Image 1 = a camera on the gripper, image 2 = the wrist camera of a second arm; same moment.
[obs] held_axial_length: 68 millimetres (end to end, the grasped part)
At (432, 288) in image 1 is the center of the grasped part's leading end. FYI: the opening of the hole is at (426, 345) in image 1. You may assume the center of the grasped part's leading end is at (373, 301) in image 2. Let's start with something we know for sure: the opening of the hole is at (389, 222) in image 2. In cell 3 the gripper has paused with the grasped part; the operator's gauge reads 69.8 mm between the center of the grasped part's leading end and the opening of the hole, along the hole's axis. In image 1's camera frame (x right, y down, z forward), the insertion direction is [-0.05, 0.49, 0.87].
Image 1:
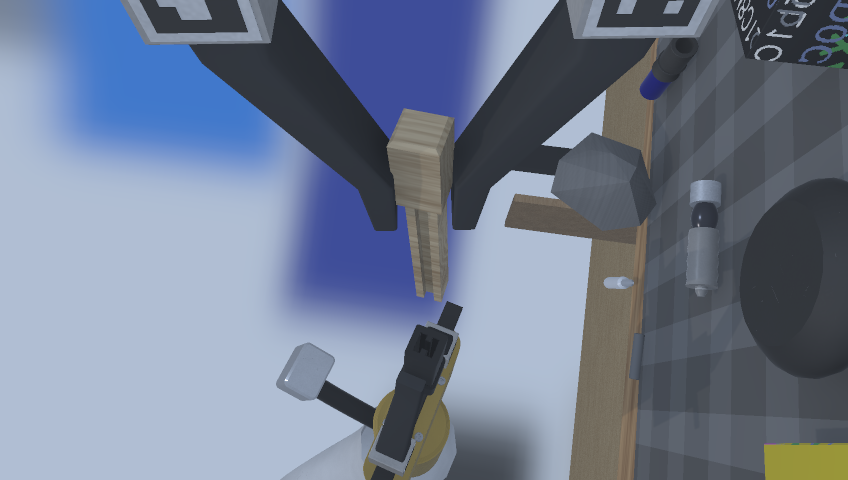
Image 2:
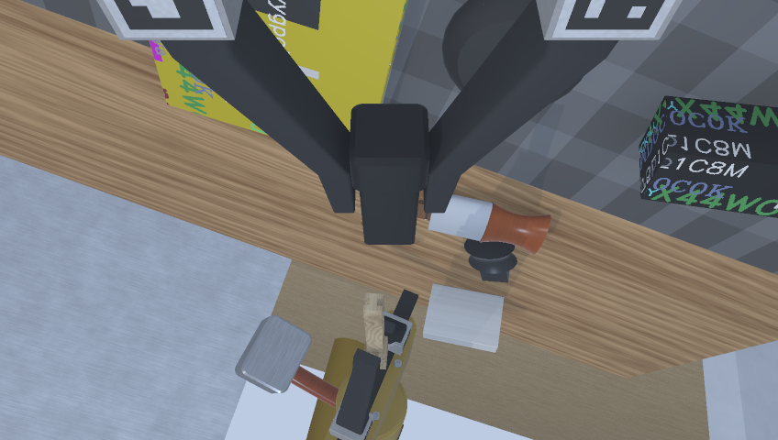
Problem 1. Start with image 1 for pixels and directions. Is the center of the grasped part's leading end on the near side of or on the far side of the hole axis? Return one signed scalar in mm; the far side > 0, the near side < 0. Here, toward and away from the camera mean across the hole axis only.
-7
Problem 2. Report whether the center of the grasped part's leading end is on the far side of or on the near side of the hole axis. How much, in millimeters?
7 mm to the near side
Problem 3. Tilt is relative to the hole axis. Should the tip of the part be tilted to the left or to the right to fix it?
The tip should be tilted to the left.
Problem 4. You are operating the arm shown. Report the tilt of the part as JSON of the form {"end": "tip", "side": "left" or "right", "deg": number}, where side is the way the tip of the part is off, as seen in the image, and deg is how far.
{"end": "tip", "side": "right", "deg": 6}
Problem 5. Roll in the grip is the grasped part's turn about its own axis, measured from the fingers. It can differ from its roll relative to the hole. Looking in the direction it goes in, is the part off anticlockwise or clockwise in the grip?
clockwise
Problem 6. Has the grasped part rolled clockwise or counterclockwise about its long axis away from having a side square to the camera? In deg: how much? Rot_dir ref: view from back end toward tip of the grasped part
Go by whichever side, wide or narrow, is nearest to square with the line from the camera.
21 degrees clockwise
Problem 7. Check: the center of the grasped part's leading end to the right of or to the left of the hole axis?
left
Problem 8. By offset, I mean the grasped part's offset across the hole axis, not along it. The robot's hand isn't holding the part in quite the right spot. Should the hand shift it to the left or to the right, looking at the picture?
It should shift it to the right.
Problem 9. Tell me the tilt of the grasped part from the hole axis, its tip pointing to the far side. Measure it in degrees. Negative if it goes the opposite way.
-1
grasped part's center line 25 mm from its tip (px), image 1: (429, 244)
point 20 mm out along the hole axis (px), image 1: (429, 327)
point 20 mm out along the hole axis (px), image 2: (389, 251)
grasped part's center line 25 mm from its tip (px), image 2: (374, 326)
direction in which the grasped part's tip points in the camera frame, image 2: [0.00, -0.57, -0.82]
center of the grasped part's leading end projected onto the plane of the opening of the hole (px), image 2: (366, 220)
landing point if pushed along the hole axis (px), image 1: (421, 359)
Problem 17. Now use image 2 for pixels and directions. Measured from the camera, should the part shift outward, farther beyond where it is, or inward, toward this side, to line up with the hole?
Inward
